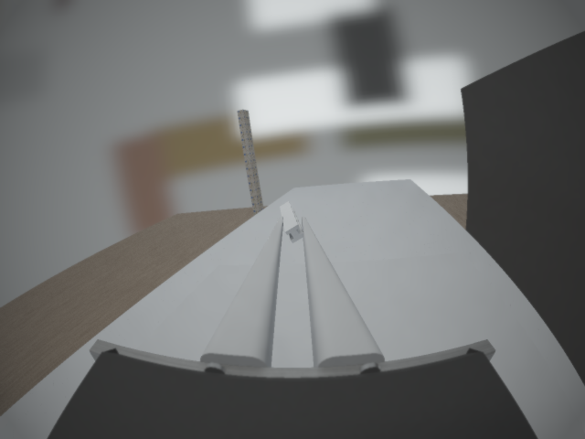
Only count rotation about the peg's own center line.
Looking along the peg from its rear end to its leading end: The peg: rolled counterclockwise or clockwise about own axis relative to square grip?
counterclockwise
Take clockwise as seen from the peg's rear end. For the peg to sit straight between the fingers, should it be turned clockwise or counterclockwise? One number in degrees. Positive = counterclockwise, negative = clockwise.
-31
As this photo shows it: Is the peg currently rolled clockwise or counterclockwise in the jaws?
counterclockwise
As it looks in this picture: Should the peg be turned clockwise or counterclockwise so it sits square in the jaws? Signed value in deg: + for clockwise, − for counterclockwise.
31
